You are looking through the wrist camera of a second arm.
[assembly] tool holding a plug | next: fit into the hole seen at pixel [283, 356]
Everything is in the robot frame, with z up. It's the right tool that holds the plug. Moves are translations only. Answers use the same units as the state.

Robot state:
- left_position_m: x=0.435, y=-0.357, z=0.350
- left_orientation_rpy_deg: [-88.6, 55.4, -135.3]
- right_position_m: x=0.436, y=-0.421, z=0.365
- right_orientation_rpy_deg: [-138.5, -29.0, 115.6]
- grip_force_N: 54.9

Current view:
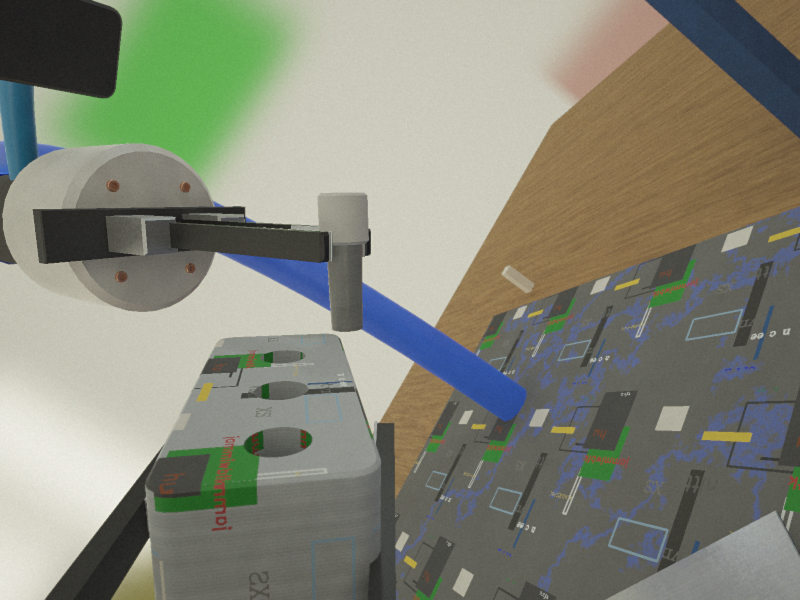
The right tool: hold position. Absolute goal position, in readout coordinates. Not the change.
x=0.436, y=-0.421, z=0.365
